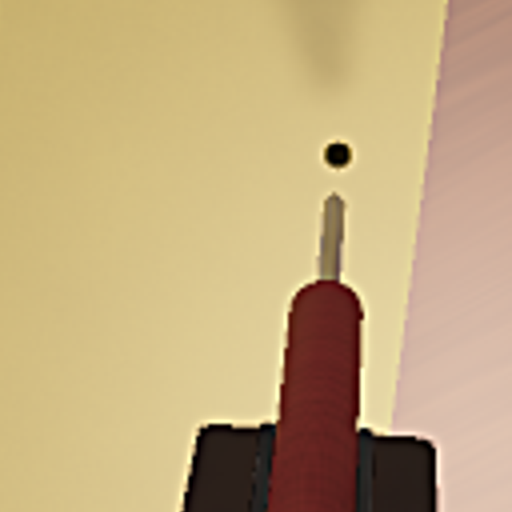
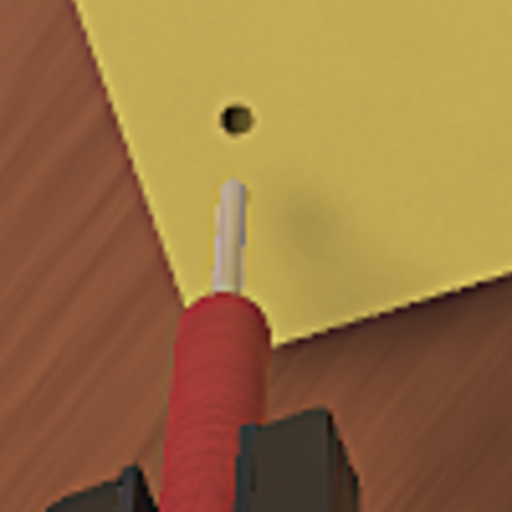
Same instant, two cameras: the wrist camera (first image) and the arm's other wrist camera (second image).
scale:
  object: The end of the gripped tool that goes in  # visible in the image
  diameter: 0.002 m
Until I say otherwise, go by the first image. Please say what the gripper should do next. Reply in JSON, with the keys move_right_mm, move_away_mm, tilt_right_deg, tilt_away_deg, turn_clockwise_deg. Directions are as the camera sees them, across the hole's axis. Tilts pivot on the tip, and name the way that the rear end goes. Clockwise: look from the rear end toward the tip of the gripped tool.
{"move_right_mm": 0.0, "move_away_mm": 0.2, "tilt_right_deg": 0, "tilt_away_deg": 0, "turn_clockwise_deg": 0}
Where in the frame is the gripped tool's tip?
(335, 194)
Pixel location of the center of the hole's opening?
(338, 155)
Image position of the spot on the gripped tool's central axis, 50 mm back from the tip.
(317, 429)
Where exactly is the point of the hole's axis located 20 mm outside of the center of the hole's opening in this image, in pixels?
(332, 228)
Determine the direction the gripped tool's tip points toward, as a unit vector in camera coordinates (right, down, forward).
[-0.03, -0.24, 0.97]
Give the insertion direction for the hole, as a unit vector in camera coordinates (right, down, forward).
[-0.03, -0.23, 0.97]
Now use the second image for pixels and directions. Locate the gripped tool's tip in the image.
(234, 179)
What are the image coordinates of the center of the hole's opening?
(237, 121)
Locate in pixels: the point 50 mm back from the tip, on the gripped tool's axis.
(213, 487)
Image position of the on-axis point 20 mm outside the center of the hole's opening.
(231, 221)
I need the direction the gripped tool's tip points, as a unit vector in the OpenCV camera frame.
[-0.03, -0.24, 0.97]
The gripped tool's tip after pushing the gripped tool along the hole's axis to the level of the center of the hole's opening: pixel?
(238, 123)
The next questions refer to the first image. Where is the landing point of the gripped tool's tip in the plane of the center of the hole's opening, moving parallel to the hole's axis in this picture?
(338, 153)
